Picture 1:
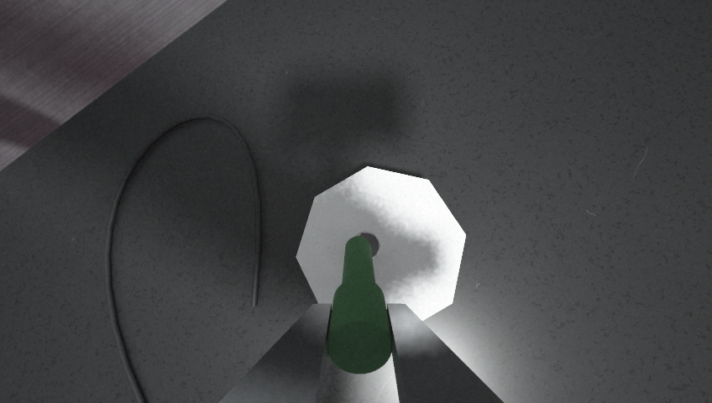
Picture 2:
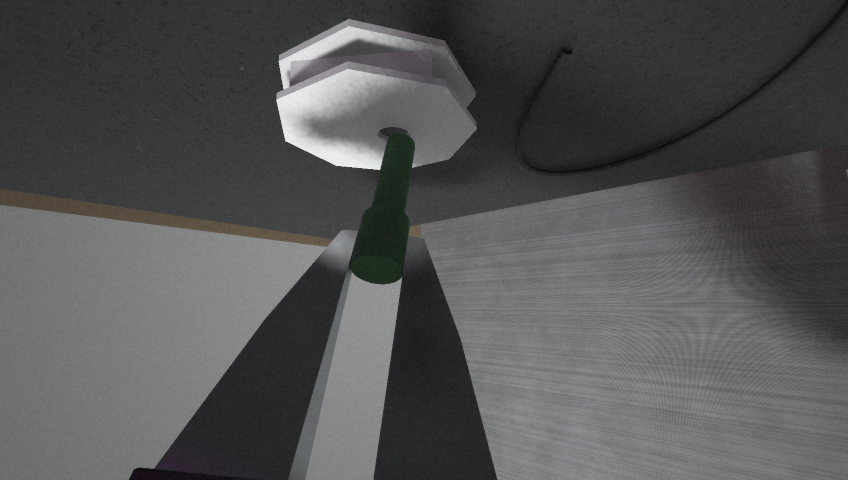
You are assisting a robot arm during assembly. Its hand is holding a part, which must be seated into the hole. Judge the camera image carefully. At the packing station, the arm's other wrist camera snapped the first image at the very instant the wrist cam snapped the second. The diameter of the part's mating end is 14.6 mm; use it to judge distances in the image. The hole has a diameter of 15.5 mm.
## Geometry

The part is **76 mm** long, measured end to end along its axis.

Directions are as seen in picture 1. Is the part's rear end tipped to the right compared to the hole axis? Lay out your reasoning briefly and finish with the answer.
Leading end at [358, 247]
50 mm back along its center line: [358, 299]
If it were straight, that would be at [343, 240]
The difference has a component of 13.8 px to the right
At about 2.52 px/mm, that's 13.8 / 2.52 = 5.5 mm
Its rear end leans asin(5.5 / 50) = 6° that way, so its leading end points to the left
Answer: Yes
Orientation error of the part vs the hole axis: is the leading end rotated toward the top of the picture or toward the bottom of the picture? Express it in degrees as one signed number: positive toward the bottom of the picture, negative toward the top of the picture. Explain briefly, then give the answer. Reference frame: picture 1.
Leading end at [358, 247]
50 mm back along its center line: [358, 299]
If it were straight, that would be at [343, 240]
The difference has a component of 59.2 px toward the bottom of the picture
At about 2.62 px/mm, that's 59.2 / 2.62 = 22.6 mm
Its rear end leans asin(22.6 / 50) = 27° that way, so its leading end points toward the top of the picture
Answer: -27
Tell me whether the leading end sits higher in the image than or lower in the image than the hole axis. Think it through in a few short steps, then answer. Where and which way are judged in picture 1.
Leading end at [358, 247], hole at [365, 245]
Gap along the axis ≈ 5.9 mm
Pushed straight in, it lands at [359, 248]
Its miss has a component of 2.8 px toward the bottom of the picture
Scale that way ≈ 1.72 px/mm
Offset = 2.8 / 1.72 = 1.6 mm
Answer: Lower
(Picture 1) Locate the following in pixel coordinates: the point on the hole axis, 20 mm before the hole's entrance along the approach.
[362, 242]
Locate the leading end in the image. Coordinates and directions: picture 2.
[401, 144]
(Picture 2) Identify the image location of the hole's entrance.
[393, 135]
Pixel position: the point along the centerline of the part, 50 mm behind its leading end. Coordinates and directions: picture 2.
[386, 219]
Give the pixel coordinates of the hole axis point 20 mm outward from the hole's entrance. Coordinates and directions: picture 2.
[393, 172]
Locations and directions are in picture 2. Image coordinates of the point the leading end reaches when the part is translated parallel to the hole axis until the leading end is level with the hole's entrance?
[400, 133]
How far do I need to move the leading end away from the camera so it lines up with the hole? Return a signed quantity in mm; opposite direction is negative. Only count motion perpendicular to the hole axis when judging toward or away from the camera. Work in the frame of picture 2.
1.8
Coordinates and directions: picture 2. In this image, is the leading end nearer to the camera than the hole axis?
Yes
